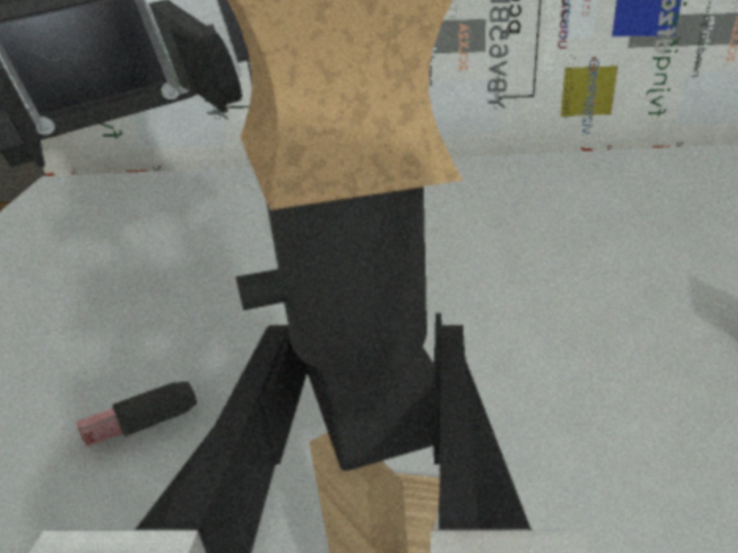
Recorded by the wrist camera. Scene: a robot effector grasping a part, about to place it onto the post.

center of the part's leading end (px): (366, 403)
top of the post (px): (353, 453)
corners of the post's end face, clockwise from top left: (320, 435), (339, 425), (388, 472), (368, 484)
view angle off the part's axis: 49°
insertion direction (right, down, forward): [0.01, 0.83, 0.56]
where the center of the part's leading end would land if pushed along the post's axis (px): (373, 471)
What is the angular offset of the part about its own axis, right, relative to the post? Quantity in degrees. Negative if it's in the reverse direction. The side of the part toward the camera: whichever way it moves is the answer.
-19
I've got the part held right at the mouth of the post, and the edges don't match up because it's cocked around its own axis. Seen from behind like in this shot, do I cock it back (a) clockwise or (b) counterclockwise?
b
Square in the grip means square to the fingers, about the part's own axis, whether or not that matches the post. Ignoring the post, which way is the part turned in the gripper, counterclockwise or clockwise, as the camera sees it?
It's turned counterclockwise in the gripper.
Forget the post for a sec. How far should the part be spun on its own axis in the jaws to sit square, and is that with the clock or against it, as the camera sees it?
22 degrees with the clock
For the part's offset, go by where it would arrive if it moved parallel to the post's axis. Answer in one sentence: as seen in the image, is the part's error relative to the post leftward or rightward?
Its error is rightward.
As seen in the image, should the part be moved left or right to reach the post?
Left
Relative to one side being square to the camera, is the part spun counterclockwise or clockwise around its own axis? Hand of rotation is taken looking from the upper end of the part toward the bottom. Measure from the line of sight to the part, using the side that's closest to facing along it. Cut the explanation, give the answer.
counterclockwise
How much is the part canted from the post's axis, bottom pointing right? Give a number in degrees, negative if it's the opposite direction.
0
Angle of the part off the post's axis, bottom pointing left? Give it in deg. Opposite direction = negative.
0
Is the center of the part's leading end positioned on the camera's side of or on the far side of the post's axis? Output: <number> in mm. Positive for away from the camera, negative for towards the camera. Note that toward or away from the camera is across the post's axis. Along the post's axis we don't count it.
-5.9
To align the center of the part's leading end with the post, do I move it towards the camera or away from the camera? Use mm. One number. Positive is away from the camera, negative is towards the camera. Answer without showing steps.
5.9
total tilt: 1°
